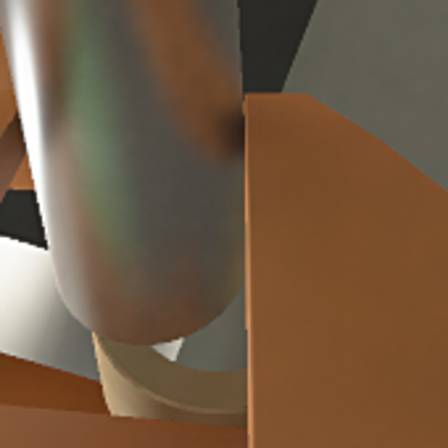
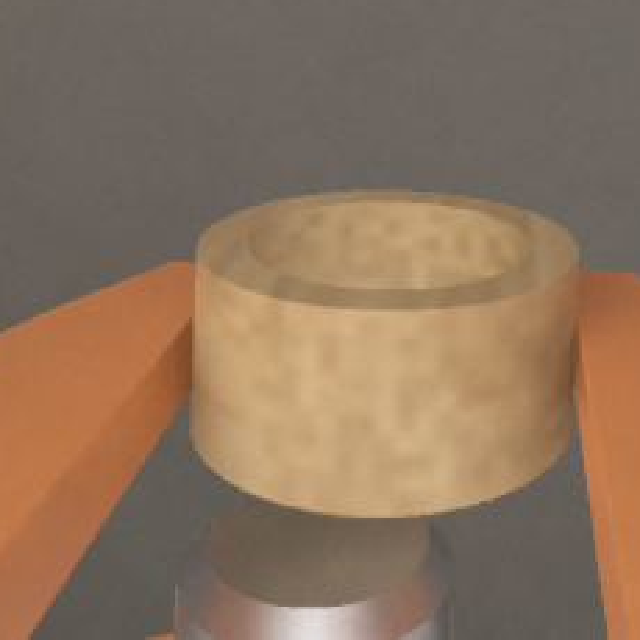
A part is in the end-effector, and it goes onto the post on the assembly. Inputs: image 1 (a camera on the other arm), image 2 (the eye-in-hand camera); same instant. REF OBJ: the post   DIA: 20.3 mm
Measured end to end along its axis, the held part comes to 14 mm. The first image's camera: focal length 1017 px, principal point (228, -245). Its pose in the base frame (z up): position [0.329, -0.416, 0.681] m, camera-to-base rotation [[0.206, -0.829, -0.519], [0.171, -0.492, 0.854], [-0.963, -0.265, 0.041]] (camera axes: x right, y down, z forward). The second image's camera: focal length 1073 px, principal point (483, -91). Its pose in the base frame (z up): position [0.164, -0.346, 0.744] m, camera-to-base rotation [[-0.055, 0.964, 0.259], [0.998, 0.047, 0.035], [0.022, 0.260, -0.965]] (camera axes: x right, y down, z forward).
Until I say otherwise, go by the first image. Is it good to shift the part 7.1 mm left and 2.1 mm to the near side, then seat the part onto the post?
Yes. It's already straight, so go ahead.
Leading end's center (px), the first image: (223, 268)
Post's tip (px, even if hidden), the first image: (155, 259)
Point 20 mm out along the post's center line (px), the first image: (170, 370)
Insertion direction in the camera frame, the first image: [-0.05, -0.87, -0.49]
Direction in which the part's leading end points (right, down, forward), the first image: [-0.05, -0.87, -0.48]
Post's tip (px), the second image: (319, 536)
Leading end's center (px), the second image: (384, 413)
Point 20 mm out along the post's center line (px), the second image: (332, 266)
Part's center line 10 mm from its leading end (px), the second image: (388, 288)
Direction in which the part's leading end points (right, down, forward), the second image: [-0.04, 1.00, 0.00]
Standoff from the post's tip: 6.4 mm
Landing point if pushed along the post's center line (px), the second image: (380, 493)
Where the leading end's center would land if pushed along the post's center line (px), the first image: (220, 230)

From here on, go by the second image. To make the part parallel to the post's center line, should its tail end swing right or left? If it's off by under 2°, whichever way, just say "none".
none

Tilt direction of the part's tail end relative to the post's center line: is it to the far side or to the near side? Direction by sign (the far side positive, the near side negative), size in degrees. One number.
0

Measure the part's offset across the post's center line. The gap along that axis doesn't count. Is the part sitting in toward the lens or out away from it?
out

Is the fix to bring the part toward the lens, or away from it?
Toward the lens, 5.9 mm.
